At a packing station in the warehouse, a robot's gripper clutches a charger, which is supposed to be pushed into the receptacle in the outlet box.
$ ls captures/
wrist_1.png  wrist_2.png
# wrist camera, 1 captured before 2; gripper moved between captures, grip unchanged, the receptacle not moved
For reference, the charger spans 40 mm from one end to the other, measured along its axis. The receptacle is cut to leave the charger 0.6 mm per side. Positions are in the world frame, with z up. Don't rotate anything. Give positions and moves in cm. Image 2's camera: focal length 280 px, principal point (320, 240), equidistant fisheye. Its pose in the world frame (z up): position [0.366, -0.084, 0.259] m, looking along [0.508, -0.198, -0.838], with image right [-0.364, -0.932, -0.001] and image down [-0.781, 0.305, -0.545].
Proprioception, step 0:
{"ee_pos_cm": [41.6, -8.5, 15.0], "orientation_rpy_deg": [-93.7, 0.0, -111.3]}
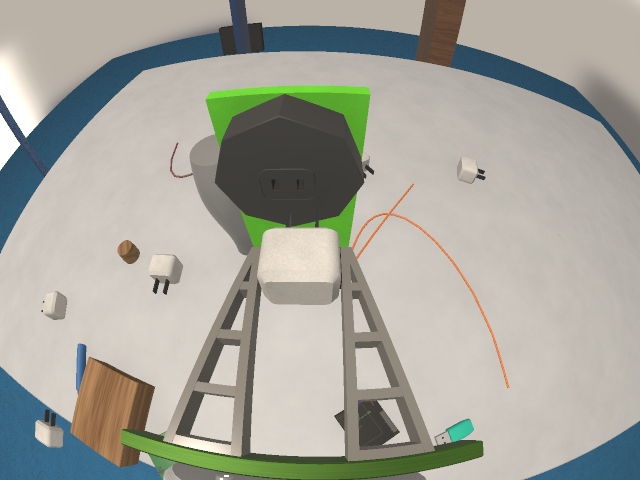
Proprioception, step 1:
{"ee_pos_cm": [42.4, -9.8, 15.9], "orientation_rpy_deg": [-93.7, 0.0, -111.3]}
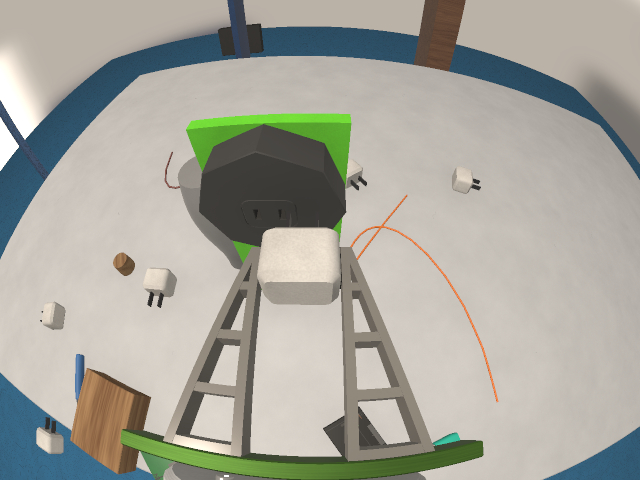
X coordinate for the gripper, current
42.4
